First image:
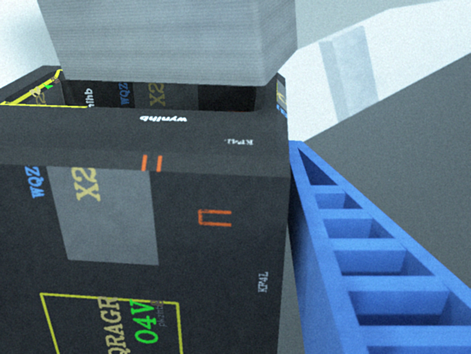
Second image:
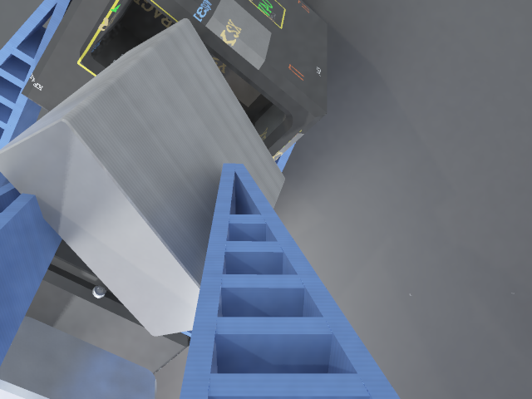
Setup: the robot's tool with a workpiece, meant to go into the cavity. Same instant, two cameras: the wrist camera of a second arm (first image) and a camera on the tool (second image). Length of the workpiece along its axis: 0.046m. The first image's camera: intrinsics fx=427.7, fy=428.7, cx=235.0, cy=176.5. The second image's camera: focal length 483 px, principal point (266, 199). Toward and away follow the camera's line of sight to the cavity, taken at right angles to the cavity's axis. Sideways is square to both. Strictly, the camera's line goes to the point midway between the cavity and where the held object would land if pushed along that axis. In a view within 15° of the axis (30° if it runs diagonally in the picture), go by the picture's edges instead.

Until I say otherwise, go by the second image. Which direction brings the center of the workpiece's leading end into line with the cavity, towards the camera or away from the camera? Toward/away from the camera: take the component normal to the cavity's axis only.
Towards

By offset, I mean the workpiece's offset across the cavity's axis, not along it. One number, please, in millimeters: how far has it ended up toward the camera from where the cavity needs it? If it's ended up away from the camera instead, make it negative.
-2.1 mm

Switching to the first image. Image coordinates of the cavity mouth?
(145, 87)

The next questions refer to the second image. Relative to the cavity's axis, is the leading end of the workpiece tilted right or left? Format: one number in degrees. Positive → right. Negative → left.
9

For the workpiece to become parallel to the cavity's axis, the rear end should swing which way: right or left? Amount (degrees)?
Right, 9°

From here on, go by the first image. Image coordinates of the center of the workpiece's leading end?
(178, 65)

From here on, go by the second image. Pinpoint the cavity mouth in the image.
(188, 90)

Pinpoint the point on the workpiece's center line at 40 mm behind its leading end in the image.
(132, 224)

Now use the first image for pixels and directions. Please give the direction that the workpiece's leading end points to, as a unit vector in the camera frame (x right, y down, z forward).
[0.14, 0.83, 0.54]

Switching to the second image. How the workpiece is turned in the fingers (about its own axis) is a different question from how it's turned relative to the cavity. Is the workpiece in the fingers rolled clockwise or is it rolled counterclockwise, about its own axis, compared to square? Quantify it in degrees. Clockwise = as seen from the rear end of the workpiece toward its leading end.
Counterclockwise, 31°

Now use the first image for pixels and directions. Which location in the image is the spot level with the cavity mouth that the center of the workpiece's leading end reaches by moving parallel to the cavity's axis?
(180, 89)

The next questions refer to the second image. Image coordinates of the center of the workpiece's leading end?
(209, 119)

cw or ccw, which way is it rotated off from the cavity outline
cw

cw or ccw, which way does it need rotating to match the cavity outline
ccw

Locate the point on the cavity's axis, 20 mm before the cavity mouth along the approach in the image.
(168, 133)

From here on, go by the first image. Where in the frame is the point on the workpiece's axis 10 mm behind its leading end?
(167, 14)

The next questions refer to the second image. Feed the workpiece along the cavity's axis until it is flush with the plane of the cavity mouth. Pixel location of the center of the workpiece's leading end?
(213, 109)

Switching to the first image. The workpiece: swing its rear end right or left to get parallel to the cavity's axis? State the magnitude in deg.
Right, 9°

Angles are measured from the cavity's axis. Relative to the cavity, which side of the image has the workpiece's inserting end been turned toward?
Right
